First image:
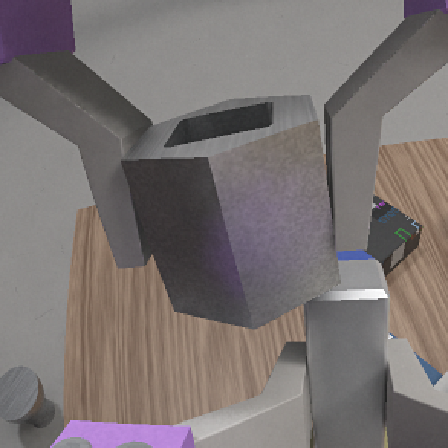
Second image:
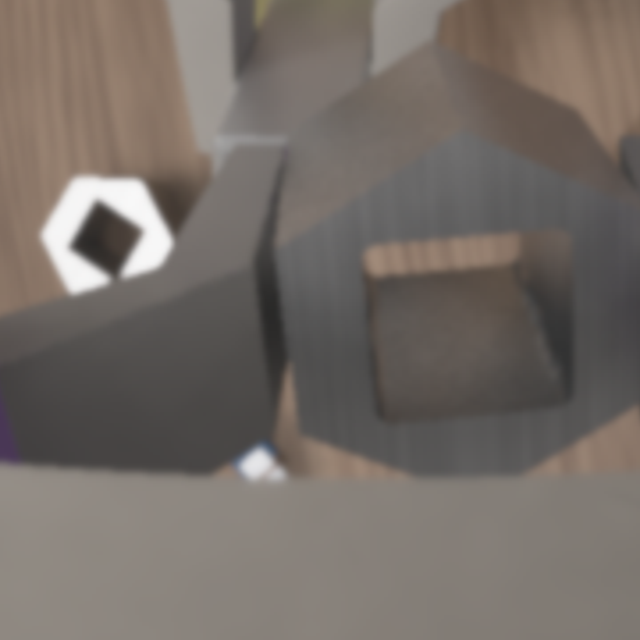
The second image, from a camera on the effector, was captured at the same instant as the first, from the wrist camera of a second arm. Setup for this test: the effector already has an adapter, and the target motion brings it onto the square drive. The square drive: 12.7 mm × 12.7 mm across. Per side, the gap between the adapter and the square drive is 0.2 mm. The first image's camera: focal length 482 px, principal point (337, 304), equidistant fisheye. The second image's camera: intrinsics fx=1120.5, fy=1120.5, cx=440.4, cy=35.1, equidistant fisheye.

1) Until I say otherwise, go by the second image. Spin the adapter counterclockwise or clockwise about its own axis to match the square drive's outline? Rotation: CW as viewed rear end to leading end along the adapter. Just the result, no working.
clockwise

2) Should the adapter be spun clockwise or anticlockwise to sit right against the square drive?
clockwise

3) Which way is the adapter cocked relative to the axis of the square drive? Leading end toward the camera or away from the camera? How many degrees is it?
9° away

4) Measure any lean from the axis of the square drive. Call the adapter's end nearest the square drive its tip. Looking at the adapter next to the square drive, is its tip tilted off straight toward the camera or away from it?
Its tip is tilted off away from the camera.

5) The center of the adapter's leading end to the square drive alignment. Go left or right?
left

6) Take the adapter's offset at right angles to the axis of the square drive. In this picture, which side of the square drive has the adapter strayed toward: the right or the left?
It has strayed toward the right.

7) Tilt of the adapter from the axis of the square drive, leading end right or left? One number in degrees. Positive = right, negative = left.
-4

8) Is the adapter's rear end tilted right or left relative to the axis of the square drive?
right

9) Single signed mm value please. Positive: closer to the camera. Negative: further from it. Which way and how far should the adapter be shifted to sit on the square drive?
-4.2

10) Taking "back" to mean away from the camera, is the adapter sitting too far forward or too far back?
too far forward

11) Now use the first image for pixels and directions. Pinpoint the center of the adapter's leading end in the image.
(257, 272)

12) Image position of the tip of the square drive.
(344, 274)

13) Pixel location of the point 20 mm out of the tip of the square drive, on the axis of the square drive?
(340, 144)

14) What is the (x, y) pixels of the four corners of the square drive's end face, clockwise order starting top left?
(310, 261), (375, 259), (383, 288), (308, 291)

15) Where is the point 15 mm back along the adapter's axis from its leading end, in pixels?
(234, 179)

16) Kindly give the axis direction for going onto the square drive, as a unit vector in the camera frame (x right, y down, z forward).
[0.03, 0.88, 0.48]

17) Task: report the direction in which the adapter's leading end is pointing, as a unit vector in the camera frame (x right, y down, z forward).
[0.11, 0.78, 0.61]

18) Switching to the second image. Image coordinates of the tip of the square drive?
(285, 208)

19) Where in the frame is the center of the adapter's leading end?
(438, 198)

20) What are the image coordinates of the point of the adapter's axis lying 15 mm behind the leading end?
(458, 276)

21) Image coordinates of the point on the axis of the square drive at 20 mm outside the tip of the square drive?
(252, 352)

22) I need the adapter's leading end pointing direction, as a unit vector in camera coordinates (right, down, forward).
[-0.10, -0.23, 0.97]

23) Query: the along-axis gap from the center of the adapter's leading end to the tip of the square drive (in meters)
0.0023

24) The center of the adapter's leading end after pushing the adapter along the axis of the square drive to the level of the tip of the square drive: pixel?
(438, 184)

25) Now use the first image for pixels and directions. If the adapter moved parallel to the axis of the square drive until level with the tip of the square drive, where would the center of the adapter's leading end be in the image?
(258, 286)
